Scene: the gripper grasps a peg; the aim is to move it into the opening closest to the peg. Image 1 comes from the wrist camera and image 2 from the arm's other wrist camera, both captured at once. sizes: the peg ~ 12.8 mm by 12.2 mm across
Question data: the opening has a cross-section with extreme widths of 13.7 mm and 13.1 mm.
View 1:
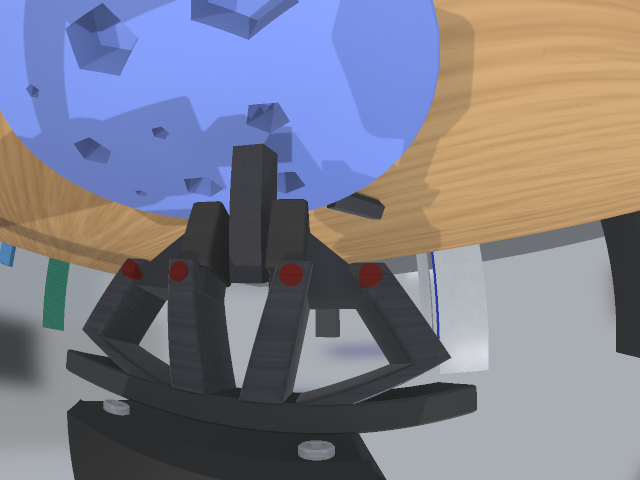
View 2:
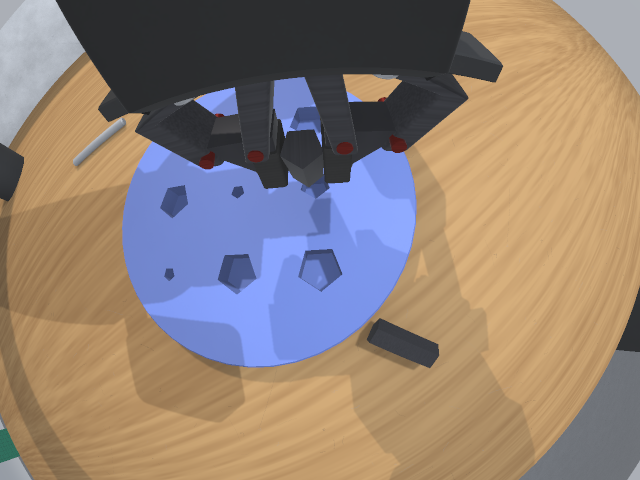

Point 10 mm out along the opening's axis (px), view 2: [313, 175]
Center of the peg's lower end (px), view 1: [253, 152]

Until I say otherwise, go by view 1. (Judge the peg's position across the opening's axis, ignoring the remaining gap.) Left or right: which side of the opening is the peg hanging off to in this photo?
left

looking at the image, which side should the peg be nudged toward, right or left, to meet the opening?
right
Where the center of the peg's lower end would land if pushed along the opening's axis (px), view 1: [259, 118]
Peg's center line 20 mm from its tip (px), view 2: [304, 159]
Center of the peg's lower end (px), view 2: [307, 171]
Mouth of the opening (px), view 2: [315, 184]
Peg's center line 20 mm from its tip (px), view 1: [250, 226]

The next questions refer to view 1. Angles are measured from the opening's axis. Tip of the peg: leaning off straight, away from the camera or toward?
Toward

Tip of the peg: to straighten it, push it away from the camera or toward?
Away
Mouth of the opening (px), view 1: [266, 117]
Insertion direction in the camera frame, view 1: [-0.01, -0.95, 0.30]
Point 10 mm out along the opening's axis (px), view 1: [262, 142]
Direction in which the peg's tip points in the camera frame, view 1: [-0.02, -1.00, 0.05]

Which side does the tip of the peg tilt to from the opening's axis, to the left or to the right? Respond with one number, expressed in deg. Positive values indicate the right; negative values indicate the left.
-5
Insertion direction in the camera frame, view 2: [0.04, 0.20, 0.98]
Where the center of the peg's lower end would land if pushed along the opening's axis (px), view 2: [310, 184]

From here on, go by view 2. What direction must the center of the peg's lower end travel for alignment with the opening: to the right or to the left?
Right

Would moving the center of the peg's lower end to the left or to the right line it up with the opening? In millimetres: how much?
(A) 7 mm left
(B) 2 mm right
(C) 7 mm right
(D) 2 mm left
B
